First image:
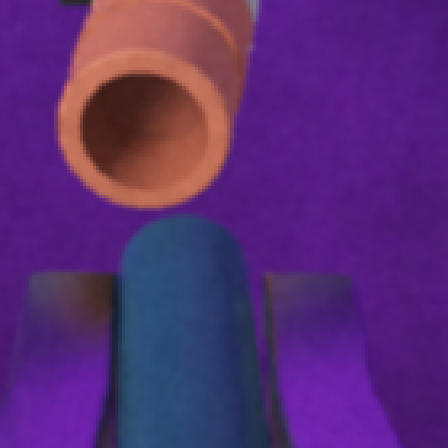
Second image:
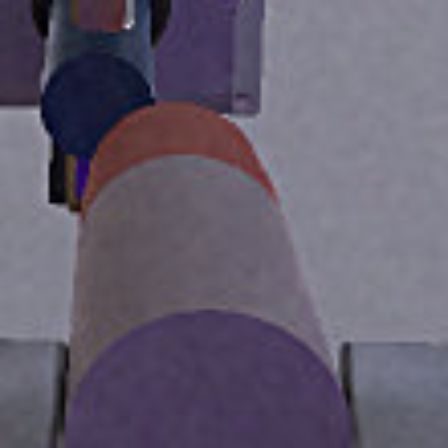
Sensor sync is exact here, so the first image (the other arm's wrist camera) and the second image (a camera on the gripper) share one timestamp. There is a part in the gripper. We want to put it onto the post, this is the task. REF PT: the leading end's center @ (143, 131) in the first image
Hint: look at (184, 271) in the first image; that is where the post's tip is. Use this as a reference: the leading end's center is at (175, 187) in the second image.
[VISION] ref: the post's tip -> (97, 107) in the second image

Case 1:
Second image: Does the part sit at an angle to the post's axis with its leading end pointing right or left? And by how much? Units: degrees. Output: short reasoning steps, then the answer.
Leading end at (175, 187)
50 mm back along its center line: (196, 352)
If it were straight, that would be at (195, 430)
The difference has a component of 3.0 px right
At about 16.11 px/mm, that's 3.0 / 16.11 = 0.2 mm
Its rear end leans asin(0.2 / 50) = 0° that way
Answer: 0°
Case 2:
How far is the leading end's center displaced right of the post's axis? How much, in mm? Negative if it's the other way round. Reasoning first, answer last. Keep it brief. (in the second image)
Leading end at (175, 187), post at (97, 107)
Gap along the axis ≈ 12.5 mm
Pushed straight on, it lands at (172, 143)
Its miss has a component of 74.1 px right
Scale that way ≈ 11.46 px/mm
Offset = 74.1 / 11.46 = 6.5 mm
Answer: 6.5
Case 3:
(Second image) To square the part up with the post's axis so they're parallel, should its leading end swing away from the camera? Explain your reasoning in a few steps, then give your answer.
Leading end at (175, 187)
50 mm back along its center line: (196, 352)
If it were straight, that would be at (195, 430)
The difference has a component of 76.4 px towards the camera
At about 14.52 px/mm, that's 76.4 / 14.52 = 5.3 mm
Its rear end leans asin(5.3 / 50) = 6° that way, so its leading end points away from the camera
Answer: no
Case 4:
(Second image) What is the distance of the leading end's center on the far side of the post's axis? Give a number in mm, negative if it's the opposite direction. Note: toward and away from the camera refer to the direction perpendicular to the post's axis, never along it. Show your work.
The second image: leading end at (175, 187), post at (97, 107)
The first image: leading end at (143, 131), post at (184, 271)
Let g be the gap along the axis, d the offset away from the second image's camera, and s the offset to the right in the second image
s ≈ 6.5 mm
In the second image it looks 6.4 mm out along the axis: 0.28 g + 0.96 d - 0.05 s = 6.4
In the first image it looks 11.8 mm out along the axis: 0.47 g + 0.08 d + 0.88 s = 11.8
Solving: g = 12.4 mm, d = 3.4 mm
Answer: 3.4
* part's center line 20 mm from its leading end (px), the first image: (166, 46)
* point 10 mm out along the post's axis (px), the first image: (181, 216)
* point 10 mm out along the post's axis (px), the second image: (96, 140)
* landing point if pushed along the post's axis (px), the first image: (144, 196)
